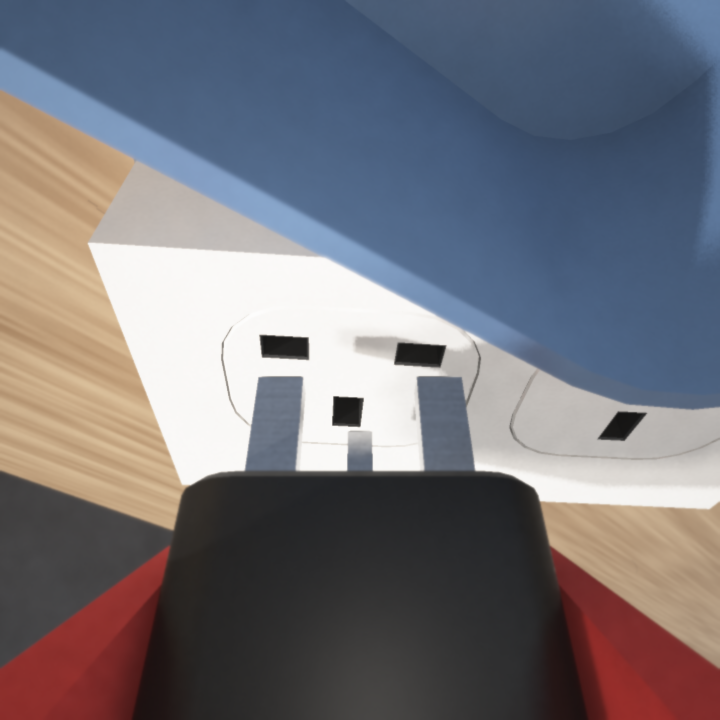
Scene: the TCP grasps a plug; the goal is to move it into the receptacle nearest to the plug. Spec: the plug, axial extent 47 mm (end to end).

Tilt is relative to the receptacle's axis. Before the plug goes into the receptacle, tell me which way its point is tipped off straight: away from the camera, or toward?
Toward
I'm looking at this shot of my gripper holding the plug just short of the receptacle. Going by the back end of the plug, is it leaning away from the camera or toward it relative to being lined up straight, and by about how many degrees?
Away from the camera, 3°
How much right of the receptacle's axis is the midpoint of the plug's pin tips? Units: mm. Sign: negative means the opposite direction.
1.9
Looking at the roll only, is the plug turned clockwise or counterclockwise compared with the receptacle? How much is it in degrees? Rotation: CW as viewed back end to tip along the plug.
4° counterclockwise
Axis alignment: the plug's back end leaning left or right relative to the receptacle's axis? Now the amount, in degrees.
1° right
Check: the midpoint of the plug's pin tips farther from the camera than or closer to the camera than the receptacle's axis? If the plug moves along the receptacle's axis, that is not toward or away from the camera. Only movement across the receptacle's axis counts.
Closer
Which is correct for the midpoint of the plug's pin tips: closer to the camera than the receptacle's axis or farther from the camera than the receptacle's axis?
Closer
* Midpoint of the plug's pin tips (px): [359, 417]
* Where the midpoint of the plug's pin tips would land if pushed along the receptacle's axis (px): [360, 369]
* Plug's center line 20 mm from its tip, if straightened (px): [357, 542]
